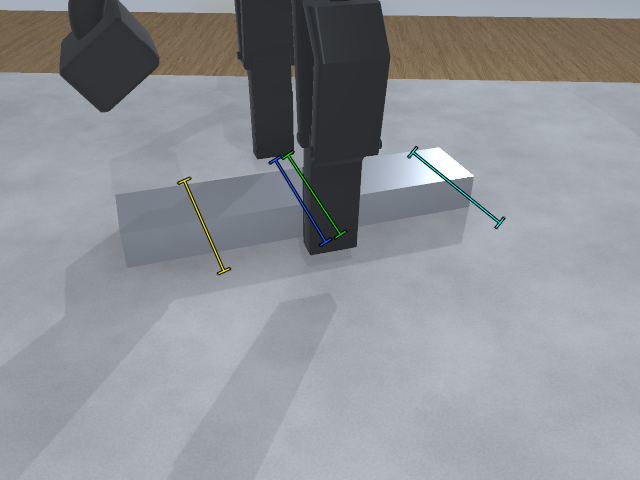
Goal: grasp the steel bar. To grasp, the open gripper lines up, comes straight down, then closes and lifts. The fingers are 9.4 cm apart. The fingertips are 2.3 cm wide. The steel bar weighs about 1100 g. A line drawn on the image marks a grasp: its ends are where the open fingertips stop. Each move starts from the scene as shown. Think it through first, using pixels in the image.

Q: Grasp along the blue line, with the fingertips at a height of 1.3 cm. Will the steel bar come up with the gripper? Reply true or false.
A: Open fingertips: [275, 159] and [325, 242]
Way in: clear.
The fingers overlap it by 0.7 cm from their tips.
Width at the pads: 3.9 cm
Once gripped, the pads press on it head-on.
Weight: about 1100 g
Center of mass: [300, 201], 0.2 cm horizontally from the middle of where it's gripped
The pads can hold that.
Answer: true

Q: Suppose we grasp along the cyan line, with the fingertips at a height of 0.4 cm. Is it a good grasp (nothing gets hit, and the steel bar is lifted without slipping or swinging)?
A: Open fingertips: [412, 152] and [499, 222]
Way in: clear.
The fingers overlap it by 1.6 cm from their tips.
Width at the pads: 3.9 cm
Once gripped, the pads press on it head-on.
Weight: about 1100 g
Center of mass: [300, 201], 9.0 cm horizontally from the middle of where it's gripped
That's more twist than the pads can resist.
Answer: No
